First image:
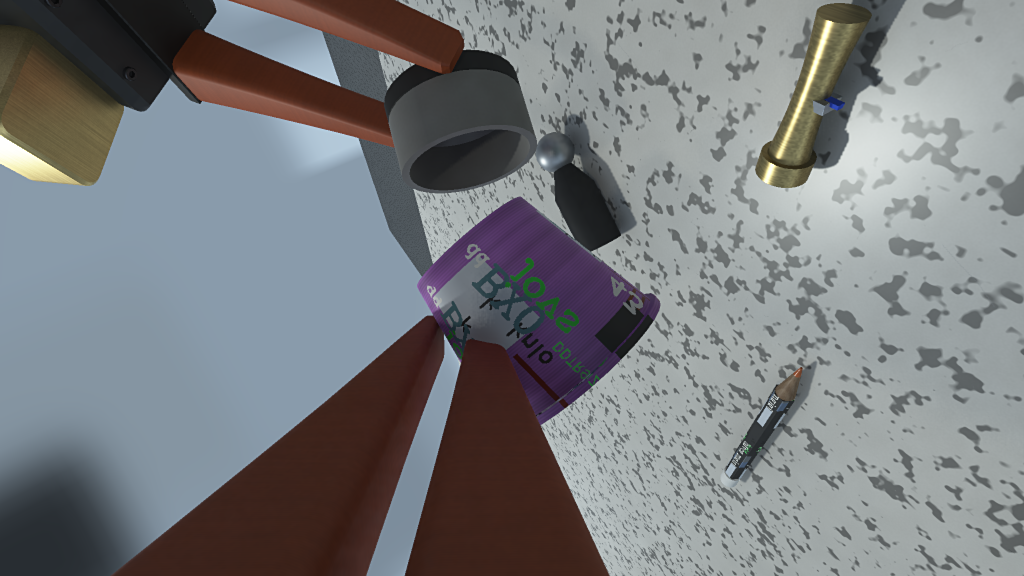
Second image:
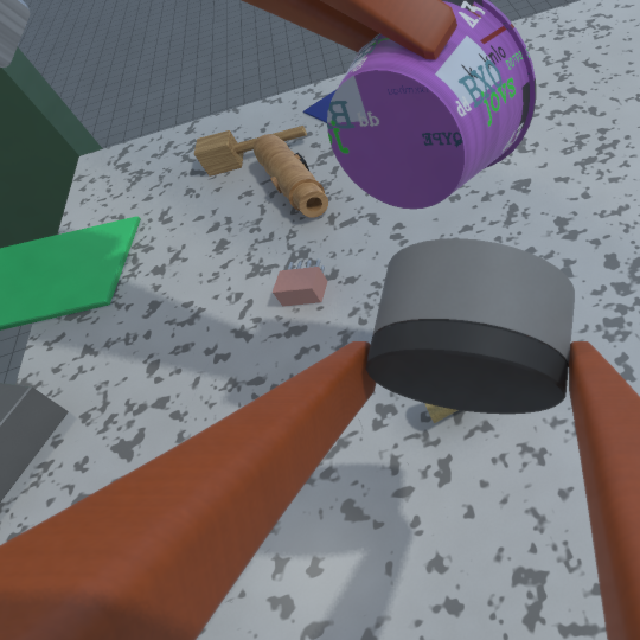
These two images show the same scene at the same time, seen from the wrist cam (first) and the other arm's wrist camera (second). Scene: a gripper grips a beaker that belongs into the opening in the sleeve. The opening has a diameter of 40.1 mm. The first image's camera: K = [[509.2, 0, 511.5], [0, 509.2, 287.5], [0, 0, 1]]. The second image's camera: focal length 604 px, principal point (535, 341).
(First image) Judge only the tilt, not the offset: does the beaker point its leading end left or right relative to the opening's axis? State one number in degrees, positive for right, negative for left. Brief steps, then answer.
Leading end at (470, 243)
30 mm back along its center line: (544, 329)
If it were straight, that would be at (500, 353)
The difference has a component of 50.1 px right
At about 3.89 px/mm, that's 50.1 / 3.89 = 12.9 mm
Its rear end leans asin(12.9 / 30) = 25° that way, so its leading end points left
Answer: -25

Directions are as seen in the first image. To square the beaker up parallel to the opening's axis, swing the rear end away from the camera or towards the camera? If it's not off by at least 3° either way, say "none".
towards

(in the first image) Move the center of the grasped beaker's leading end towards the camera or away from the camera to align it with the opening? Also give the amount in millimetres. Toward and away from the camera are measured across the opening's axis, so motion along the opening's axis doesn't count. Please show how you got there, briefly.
The first image: leading end at (470, 243), opening at (470, 162)
The second image: leading end at (395, 145), opening at (481, 287)
Let g be the gap along the axis, d the offset away from the first image's camera, and s the offset to the right in the first image
s ≈ -6.4 mm
In the first image it looks 19.6 mm out along the axis: 0.91 g + 0.41 d + 0.01 s = 19.6
In the second image it looks -26.7 mm across the axis (right is positive): 1.0 d + 0.1 s = -26.7
Solving: g = 33.4 mm, d = -26.1 mm
Answer: 26.1 mm away

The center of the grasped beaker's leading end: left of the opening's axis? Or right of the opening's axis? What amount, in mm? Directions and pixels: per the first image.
6.4 mm left

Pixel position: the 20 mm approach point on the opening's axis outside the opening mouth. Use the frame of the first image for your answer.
(486, 219)

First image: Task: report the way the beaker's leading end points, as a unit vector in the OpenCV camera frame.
[-0.65, -0.76, 0.01]

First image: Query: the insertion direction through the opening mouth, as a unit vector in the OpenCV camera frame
[-0.27, -0.95, 0.17]

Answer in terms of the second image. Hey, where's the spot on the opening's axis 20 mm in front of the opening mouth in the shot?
(492, 217)

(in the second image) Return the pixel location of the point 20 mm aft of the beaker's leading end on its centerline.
(422, 114)

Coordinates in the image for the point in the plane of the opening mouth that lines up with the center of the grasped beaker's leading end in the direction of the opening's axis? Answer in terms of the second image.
(368, 262)

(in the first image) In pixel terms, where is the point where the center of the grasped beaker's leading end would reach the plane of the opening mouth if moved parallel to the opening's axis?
(439, 129)

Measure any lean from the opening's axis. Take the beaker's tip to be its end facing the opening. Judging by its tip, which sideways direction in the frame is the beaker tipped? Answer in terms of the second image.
Left

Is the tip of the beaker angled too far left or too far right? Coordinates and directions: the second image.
Too far left

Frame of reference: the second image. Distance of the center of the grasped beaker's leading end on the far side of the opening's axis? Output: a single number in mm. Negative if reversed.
-1.1

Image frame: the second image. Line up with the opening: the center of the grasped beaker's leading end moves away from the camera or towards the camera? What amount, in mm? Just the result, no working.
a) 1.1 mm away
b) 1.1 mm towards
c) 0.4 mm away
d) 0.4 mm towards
a
